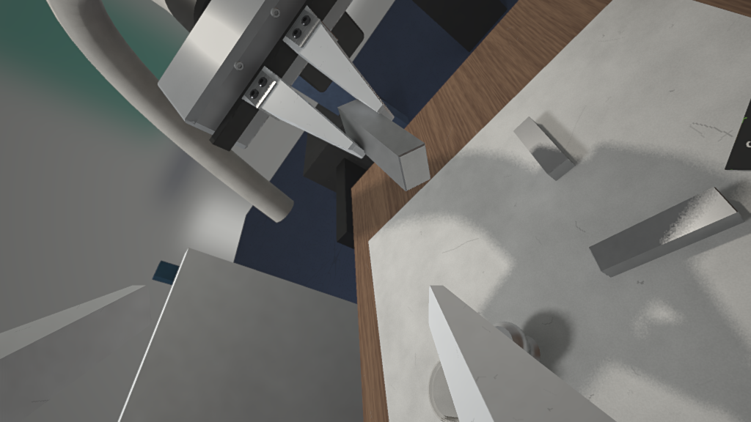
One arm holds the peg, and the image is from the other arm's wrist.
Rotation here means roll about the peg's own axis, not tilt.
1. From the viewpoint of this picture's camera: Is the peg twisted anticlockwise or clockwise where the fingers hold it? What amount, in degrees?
Clockwise, 32°
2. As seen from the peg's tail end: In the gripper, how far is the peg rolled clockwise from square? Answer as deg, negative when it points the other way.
-32
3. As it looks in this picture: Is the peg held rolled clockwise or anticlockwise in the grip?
Clockwise
